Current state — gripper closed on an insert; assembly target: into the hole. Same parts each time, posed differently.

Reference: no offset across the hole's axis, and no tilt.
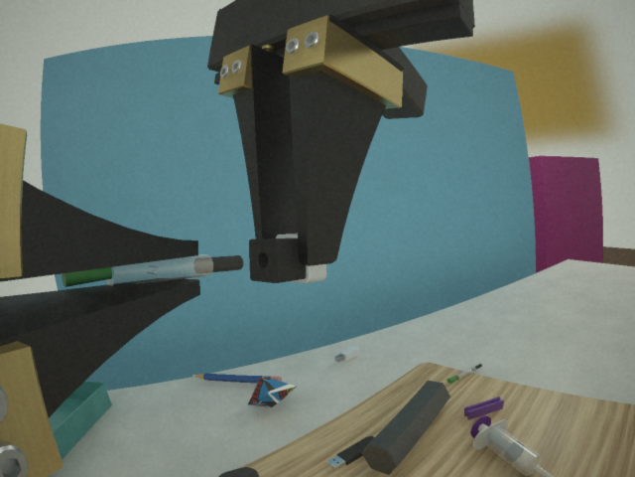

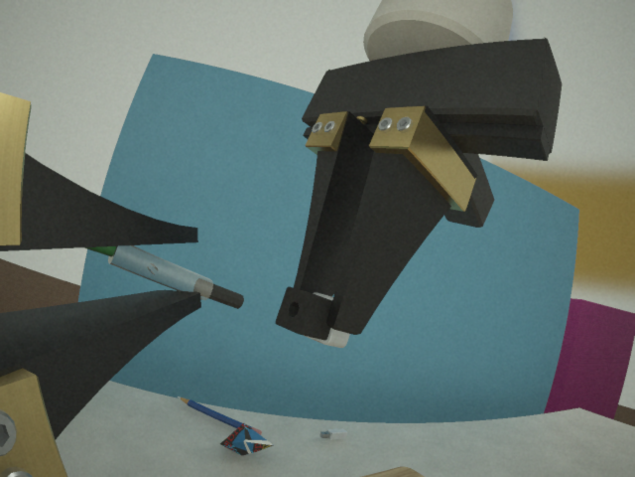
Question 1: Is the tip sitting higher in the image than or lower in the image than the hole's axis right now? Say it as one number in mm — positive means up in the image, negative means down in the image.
-3.0
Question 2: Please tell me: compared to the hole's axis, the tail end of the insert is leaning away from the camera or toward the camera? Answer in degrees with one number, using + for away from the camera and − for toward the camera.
1.1
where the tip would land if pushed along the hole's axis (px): (288, 316)
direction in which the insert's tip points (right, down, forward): [0.68, 0.39, 0.62]
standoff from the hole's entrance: 21.5 mm

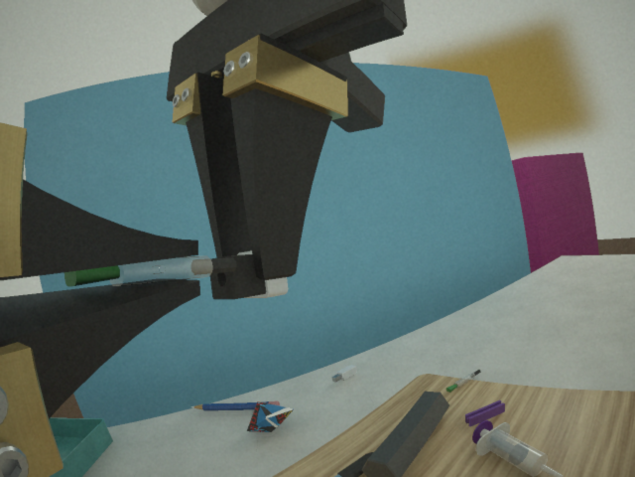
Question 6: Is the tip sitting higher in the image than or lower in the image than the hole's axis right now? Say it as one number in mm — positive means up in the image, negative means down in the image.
4.3
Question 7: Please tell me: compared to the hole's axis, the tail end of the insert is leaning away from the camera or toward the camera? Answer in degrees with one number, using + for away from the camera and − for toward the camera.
-10.1
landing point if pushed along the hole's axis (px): (233, 264)
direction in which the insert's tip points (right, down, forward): [0.50, 0.01, 0.87]
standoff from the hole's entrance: 0.5 mm

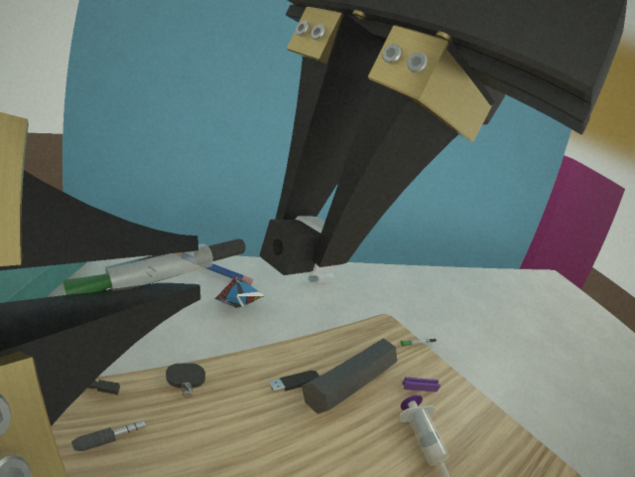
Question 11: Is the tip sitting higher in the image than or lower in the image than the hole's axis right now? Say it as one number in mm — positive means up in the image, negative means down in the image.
1.0
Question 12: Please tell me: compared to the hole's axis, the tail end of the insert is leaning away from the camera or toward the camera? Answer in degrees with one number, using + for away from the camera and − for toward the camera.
7.2
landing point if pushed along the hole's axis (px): (273, 244)
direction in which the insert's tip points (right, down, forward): [0.72, -0.20, 0.66]
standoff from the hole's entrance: 13.7 mm

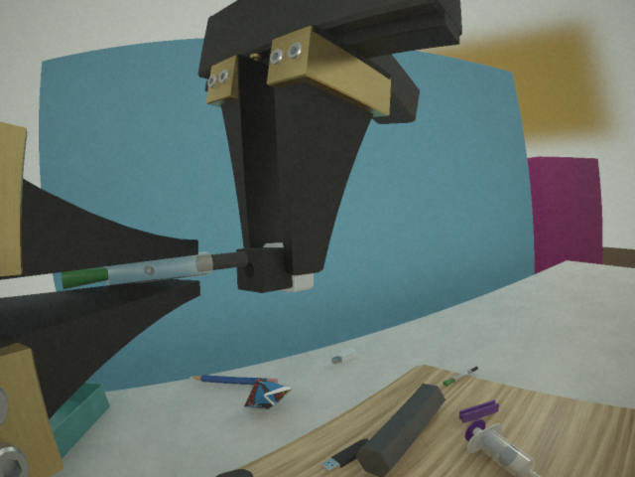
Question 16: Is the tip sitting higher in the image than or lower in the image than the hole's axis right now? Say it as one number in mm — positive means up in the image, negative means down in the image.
4.0
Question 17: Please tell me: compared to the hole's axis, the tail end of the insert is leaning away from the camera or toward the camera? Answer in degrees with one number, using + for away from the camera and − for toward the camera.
10.0
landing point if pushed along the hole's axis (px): (263, 257)
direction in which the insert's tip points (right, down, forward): [0.77, -0.07, 0.63]
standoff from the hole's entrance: 7.8 mm

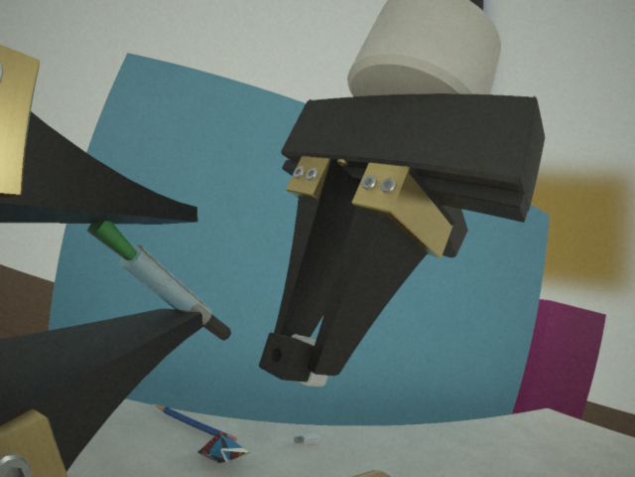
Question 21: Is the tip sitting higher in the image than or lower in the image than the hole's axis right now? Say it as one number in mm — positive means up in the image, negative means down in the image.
3.9
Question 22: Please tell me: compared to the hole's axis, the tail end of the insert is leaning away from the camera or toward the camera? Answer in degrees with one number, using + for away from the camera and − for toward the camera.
-9.2
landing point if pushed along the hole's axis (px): (277, 345)
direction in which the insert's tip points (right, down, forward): [0.41, 0.63, 0.66]
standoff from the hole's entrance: 24.6 mm

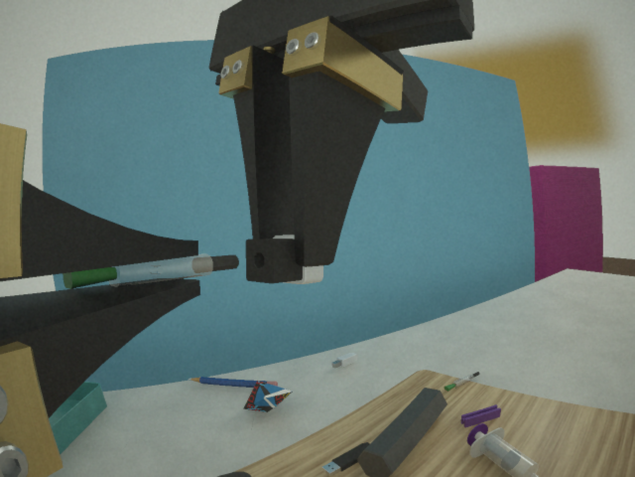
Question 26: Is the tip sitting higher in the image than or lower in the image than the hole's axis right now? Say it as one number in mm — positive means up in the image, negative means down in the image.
0.1
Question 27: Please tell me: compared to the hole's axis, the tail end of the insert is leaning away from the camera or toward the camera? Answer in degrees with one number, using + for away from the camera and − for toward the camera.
-7.0
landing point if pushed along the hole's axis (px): (254, 260)
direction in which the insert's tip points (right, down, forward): [0.55, -0.02, 0.83]
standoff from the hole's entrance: 8.8 mm

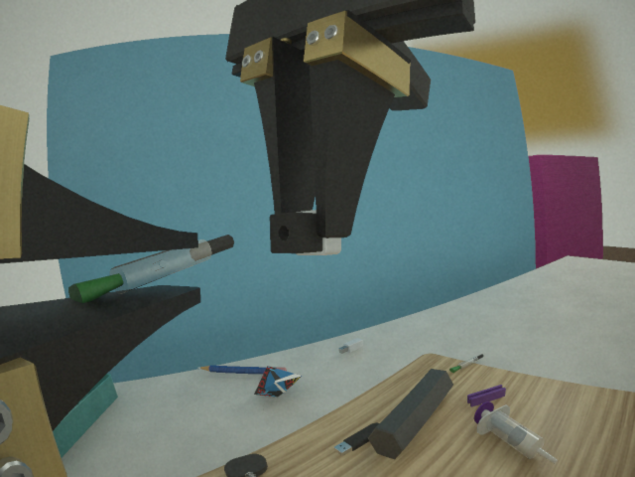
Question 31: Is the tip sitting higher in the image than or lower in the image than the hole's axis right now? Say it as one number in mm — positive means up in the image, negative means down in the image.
-2.3
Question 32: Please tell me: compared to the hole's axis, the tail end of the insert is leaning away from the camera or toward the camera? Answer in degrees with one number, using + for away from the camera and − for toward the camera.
-12.0
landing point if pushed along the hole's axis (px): (278, 239)
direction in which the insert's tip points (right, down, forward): [0.47, -0.22, 0.86]
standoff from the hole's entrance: 22.4 mm
